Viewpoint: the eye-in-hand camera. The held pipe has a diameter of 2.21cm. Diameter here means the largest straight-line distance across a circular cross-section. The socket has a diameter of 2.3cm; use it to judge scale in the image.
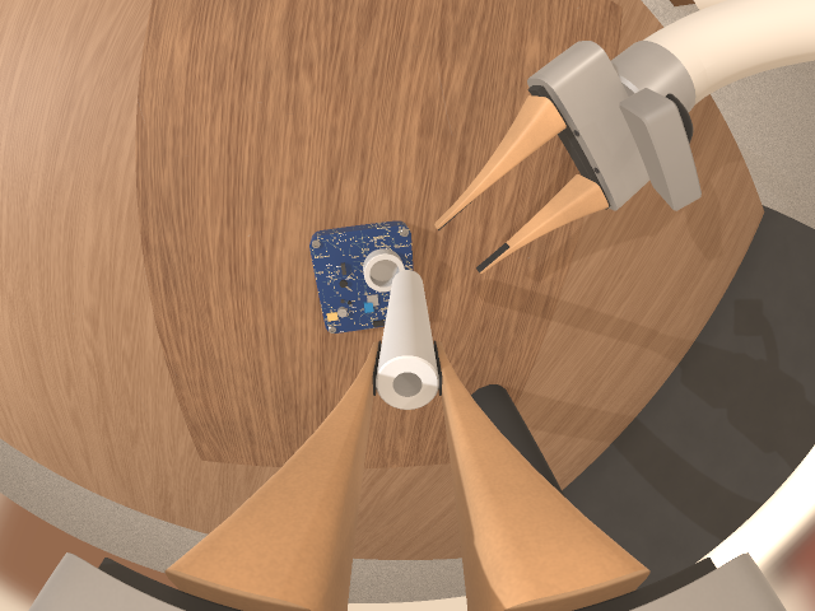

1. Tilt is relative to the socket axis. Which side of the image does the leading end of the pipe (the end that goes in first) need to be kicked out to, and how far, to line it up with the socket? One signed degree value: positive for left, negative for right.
6°
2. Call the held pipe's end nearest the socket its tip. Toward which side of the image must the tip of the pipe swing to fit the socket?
Left
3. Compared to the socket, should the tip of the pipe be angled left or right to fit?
Left.
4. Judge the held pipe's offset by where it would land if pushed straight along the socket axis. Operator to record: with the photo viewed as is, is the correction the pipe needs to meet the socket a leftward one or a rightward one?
Leftward
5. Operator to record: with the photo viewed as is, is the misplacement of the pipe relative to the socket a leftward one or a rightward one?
Rightward
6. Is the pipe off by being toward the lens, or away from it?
Away from the lens, 4.0 mm.
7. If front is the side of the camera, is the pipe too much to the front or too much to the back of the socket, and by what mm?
Too much to the back, 4.0 mm.
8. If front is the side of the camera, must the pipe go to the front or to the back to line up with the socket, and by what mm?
To the front, 4.0 mm.
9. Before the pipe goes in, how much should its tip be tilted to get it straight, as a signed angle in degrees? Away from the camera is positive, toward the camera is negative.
-13°
